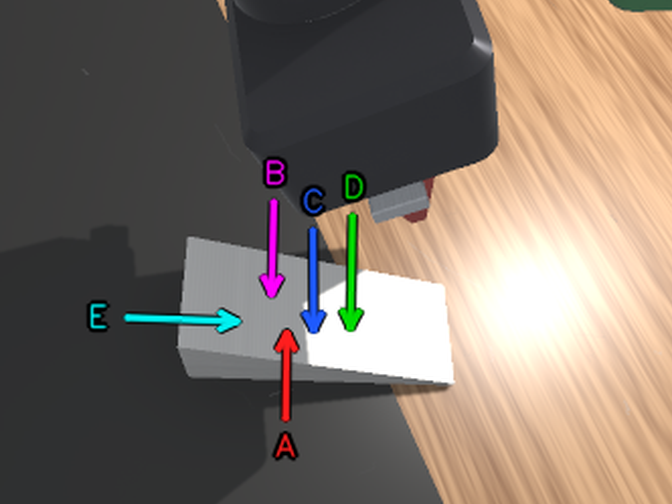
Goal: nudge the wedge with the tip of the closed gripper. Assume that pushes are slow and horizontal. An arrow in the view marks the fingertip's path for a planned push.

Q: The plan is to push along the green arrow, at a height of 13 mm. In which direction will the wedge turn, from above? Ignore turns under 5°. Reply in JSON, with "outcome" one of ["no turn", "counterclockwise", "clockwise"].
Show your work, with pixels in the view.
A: The push goes from (352, 215) to (350, 327).
In the view, it goes mostly down.
The center of mass is at (284, 318).
The push's line passes right of the center of mass.
Pushing down, right of the center of mass, turns it clockwise.
Answer: {"outcome": "clockwise"}
